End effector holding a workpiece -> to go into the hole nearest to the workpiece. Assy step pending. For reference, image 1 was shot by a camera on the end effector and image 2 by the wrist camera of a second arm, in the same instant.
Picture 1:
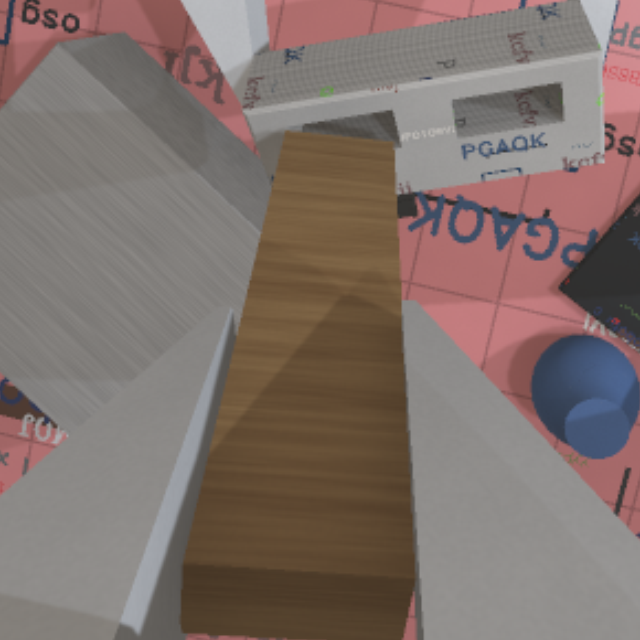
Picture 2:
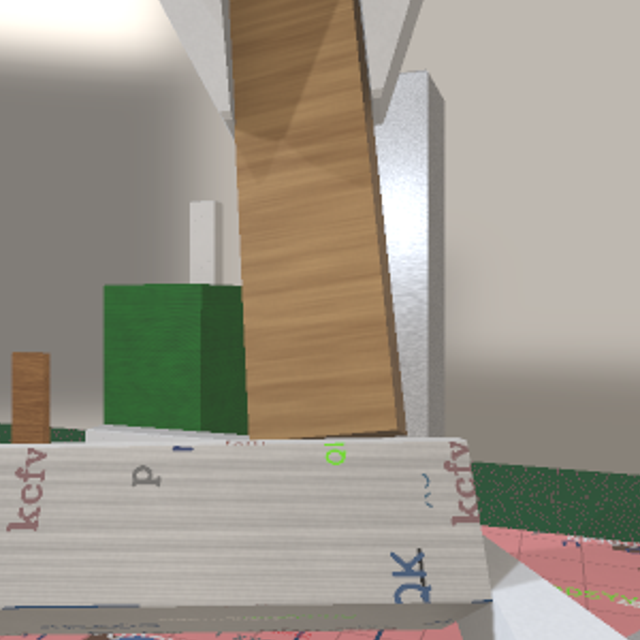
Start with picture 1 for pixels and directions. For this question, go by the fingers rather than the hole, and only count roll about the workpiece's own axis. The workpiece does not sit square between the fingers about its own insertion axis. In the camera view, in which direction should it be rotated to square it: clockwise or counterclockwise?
Counterclockwise
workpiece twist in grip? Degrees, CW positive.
+9°
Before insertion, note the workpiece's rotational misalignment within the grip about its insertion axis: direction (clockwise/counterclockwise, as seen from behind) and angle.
Clockwise, 9°
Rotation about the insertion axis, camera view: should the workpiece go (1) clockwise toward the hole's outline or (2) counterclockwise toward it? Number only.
2
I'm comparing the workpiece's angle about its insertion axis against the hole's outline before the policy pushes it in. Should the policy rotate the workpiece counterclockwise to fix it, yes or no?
Yes.
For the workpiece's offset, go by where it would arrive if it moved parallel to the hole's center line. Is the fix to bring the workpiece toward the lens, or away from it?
Toward the lens, 2.5 mm.
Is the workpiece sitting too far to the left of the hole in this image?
Yes
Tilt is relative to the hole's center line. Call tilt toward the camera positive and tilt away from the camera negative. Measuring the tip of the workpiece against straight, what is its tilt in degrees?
-13°
